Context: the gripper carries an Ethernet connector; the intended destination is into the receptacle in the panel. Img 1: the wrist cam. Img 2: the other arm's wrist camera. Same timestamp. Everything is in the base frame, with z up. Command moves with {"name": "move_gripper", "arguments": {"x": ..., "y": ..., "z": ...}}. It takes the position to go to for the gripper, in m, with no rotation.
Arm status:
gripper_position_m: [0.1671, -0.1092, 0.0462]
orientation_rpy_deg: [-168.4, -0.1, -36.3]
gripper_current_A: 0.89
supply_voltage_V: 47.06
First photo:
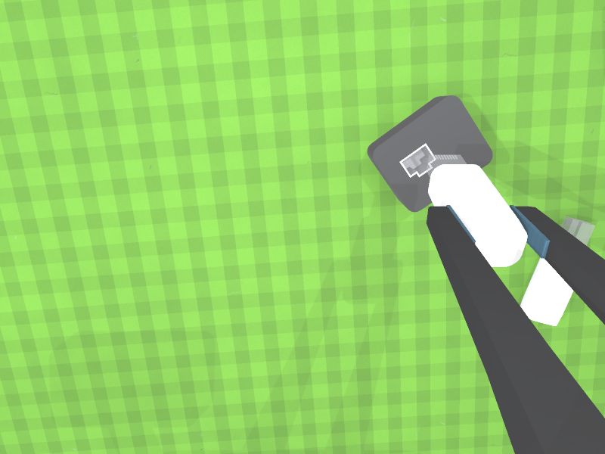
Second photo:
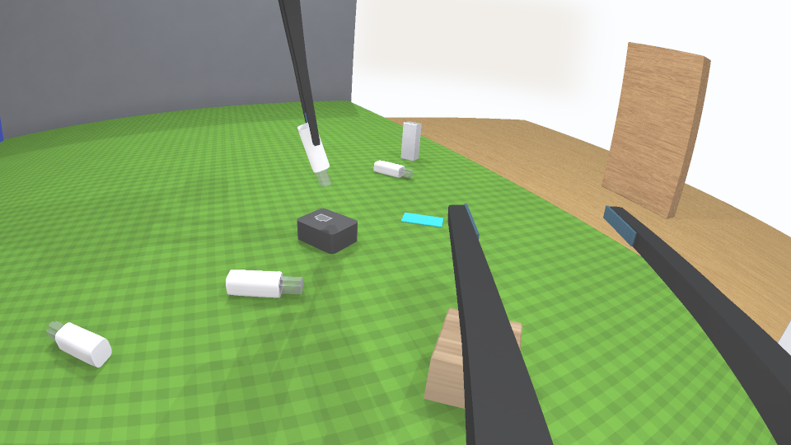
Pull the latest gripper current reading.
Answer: 0.89 A
